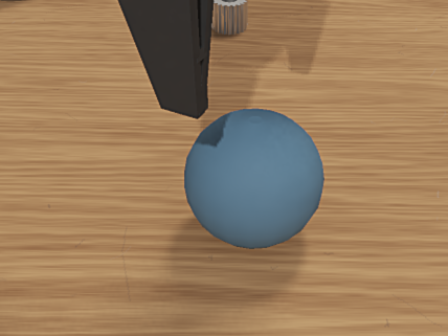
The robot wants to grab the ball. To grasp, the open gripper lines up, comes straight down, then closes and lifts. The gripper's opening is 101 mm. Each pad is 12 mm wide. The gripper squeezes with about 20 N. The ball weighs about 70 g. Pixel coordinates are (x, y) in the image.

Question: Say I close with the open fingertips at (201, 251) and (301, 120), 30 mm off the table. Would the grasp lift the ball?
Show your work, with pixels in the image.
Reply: Way in: clear.
The fingers overlap it by 31 mm from their tips.
Width at the pads: 60 mm
Once gripped, the pads press on it head-on.
Weight: about 70 g
Center of mass: (253, 178), 1 mm horizontally from the middle of where it's gripped
The pads can hold that.
Answer: Yes
